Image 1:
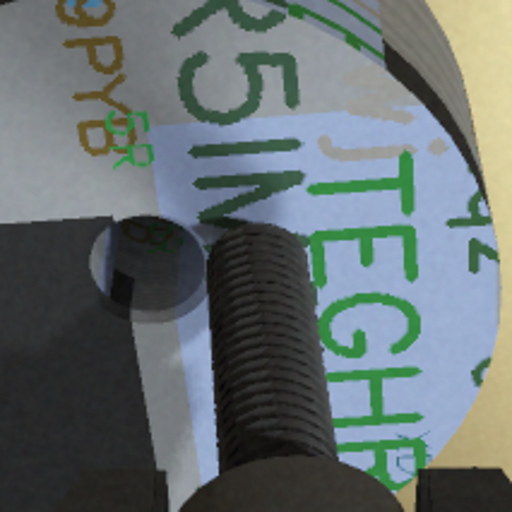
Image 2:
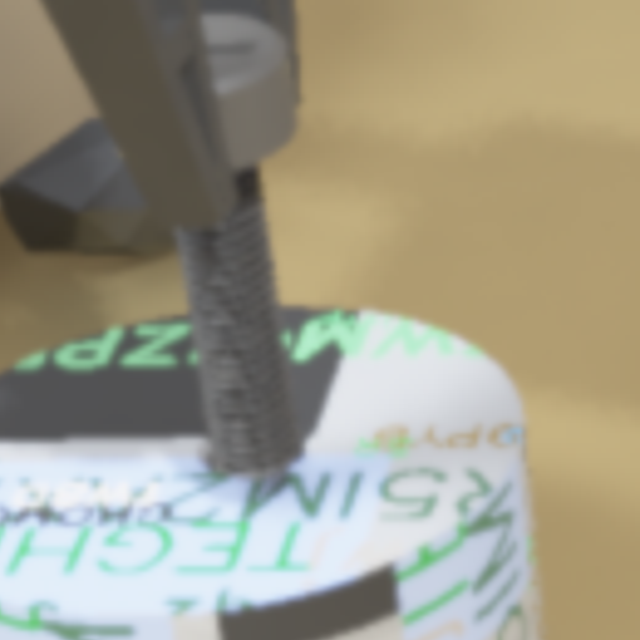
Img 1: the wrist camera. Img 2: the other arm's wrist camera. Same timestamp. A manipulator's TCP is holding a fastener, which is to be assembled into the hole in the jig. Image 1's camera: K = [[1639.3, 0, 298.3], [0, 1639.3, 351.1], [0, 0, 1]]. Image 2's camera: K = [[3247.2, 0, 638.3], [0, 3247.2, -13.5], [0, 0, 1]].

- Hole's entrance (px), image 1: (147, 269)
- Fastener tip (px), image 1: (256, 263)
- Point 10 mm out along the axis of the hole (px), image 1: (138, 343)
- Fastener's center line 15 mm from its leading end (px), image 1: (269, 382)
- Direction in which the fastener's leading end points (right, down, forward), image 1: [-0.08, -0.60, 0.80]
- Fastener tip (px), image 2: (258, 456)
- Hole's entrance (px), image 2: (255, 448)
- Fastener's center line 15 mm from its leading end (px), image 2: (234, 308)
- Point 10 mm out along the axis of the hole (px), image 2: (242, 349)
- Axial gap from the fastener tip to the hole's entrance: 4.1 mm
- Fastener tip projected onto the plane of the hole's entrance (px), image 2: (263, 497)
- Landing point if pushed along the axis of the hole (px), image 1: (257, 234)
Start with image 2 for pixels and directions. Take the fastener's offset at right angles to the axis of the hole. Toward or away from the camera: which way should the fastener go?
Away from the camera
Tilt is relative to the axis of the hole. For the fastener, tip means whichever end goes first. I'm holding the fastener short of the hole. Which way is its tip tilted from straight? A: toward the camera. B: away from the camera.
B
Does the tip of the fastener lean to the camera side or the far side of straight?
It leans to the far side, by 4°.
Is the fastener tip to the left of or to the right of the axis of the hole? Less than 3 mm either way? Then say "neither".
neither
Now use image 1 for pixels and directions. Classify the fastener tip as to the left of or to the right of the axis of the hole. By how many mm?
8.5 mm right
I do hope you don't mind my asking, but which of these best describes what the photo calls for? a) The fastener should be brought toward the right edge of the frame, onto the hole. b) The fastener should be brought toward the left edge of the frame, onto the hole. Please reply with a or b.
b
